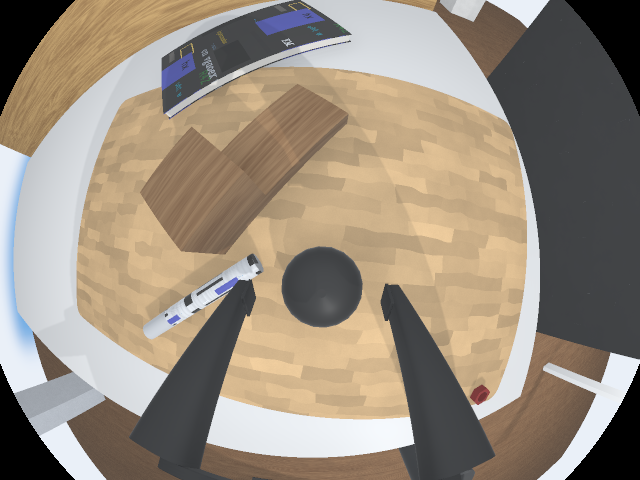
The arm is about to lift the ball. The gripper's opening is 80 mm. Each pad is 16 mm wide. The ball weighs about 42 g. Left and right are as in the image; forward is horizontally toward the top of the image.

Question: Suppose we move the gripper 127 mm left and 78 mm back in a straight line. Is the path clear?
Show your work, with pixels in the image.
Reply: Path of the gripper's tip: (317, 292) to (165, 370)
Height above the table: 31 mm to 31 mm
After 19 mm, a finger hits the ball at (357, 306).
Answer: No
